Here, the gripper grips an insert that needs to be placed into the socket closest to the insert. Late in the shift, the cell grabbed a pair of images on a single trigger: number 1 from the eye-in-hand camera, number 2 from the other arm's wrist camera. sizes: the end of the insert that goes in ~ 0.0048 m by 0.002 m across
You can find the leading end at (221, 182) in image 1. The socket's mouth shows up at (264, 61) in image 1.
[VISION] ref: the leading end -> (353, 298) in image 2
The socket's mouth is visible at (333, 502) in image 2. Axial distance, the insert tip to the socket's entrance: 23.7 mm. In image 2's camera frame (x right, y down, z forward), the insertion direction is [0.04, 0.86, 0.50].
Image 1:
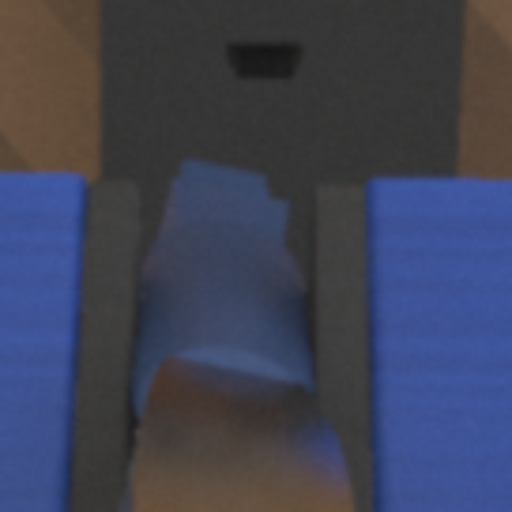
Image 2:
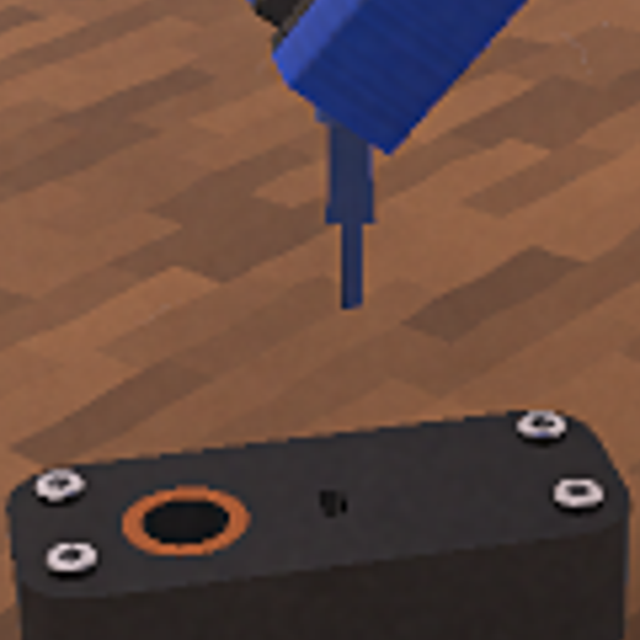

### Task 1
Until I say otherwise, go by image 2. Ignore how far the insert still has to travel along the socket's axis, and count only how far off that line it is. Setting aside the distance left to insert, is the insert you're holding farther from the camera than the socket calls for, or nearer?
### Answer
Nearer
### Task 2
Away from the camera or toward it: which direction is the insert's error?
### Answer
Toward the camera.
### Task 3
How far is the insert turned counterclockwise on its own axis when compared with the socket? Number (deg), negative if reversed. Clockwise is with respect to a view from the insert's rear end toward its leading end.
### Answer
-12
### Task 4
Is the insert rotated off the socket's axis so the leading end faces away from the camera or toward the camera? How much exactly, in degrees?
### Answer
Toward, 1 degree
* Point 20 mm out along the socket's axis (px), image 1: (268, 131)
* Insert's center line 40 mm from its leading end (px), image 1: (225, 446)
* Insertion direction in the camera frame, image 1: [0.01, -0.33, 0.94]
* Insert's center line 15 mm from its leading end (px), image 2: (349, 148)
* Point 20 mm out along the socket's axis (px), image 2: (326, 323)
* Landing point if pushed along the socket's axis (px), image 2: (359, 514)
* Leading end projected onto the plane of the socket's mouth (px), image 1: (223, 91)
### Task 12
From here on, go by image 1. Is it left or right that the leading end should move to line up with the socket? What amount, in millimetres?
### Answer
Right, 2.8 mm
